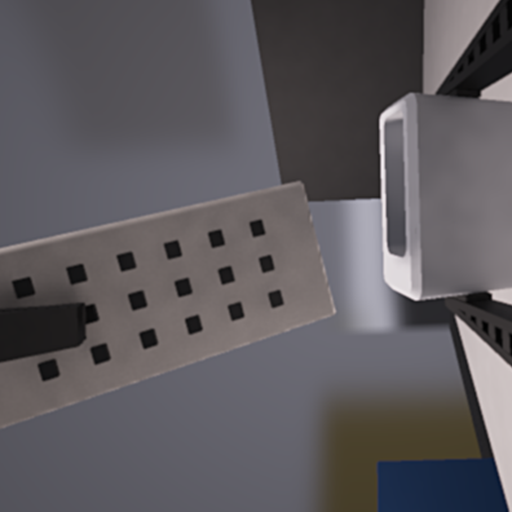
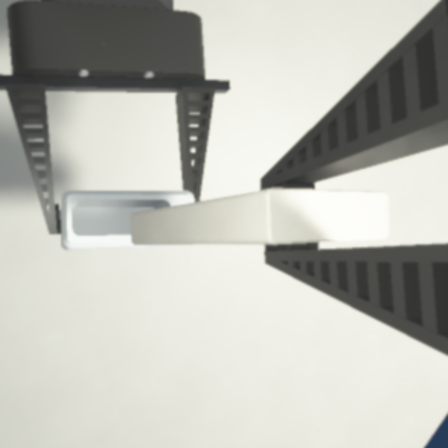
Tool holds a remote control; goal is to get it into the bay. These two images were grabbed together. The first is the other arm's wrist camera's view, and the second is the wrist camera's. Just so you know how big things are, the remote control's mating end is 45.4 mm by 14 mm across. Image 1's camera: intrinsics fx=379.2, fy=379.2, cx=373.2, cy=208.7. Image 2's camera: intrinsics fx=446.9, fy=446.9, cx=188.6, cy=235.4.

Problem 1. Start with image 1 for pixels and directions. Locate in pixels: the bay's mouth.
(394, 185)
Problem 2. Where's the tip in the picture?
(316, 246)
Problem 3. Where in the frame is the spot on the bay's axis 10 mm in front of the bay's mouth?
(366, 185)
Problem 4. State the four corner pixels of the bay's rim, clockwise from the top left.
(383, 119), (402, 107), (406, 259), (386, 253)
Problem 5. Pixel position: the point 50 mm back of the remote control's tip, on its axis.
(155, 292)
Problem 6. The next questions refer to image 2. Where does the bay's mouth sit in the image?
(123, 217)
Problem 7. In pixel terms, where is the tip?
(177, 227)
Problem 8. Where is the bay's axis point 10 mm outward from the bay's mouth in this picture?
(126, 215)
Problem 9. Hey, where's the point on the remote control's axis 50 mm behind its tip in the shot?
(242, 222)
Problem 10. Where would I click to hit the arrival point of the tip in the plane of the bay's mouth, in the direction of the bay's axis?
(163, 231)
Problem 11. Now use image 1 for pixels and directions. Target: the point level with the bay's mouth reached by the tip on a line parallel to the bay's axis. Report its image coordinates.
(387, 242)
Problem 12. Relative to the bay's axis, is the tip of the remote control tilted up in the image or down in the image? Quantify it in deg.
Up, 12 degrees
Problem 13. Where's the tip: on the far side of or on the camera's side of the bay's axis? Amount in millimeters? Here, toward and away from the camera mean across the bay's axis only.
Far side, 7.9 mm
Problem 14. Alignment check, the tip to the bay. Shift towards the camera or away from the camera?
Towards
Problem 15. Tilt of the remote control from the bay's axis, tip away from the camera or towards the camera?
Towards
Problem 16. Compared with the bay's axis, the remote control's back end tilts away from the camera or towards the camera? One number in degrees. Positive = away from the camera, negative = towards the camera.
2
